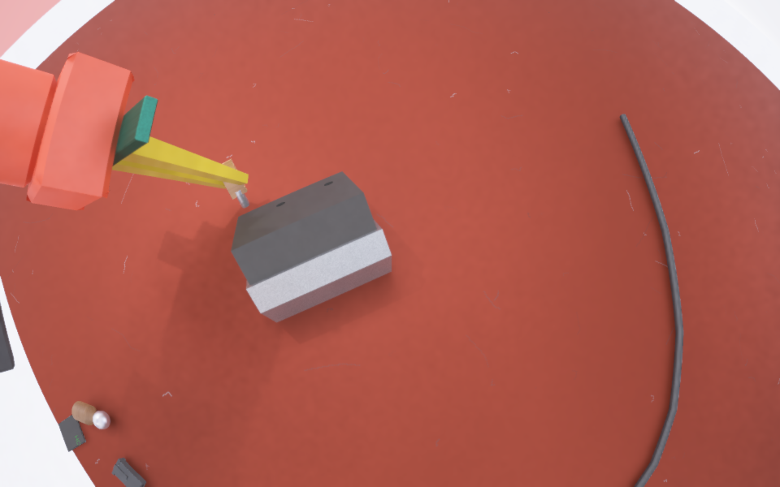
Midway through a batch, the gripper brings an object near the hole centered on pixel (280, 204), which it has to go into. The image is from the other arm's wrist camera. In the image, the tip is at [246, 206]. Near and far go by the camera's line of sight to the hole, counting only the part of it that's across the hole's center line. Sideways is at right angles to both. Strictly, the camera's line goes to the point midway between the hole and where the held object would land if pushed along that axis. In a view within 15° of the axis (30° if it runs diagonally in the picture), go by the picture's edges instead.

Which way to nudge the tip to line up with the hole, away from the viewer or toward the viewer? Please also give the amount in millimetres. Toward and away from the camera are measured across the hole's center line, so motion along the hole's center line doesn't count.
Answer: toward, 23.9 mm
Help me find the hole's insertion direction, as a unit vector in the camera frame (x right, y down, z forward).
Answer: [0.30, 0.84, 0.45]
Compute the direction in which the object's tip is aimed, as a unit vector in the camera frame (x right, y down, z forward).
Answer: [0.35, 0.81, 0.47]
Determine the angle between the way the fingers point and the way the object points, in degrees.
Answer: 48 degrees
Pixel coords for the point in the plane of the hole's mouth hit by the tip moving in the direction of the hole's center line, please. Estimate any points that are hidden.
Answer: [247, 209]
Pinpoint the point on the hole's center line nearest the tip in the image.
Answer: [279, 201]
